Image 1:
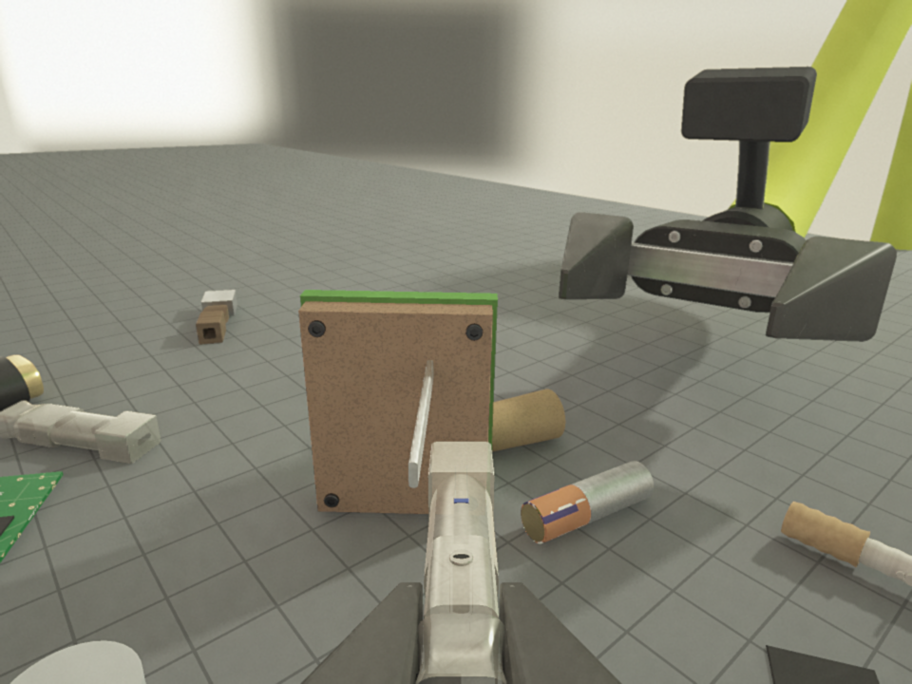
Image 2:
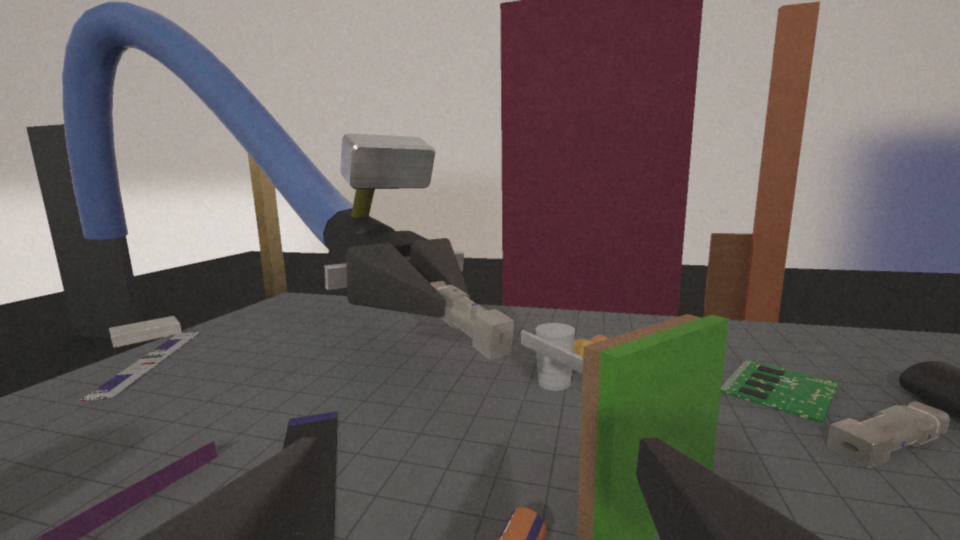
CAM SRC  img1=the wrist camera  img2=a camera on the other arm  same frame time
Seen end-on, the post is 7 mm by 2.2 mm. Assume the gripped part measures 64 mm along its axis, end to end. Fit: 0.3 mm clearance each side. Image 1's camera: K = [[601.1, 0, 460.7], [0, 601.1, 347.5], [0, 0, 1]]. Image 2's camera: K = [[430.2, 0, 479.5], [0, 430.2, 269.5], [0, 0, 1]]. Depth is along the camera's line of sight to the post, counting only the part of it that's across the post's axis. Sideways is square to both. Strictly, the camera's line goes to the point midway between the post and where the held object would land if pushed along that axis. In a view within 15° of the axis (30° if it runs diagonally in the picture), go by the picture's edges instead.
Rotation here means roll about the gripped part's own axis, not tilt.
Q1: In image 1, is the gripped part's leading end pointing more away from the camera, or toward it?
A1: away
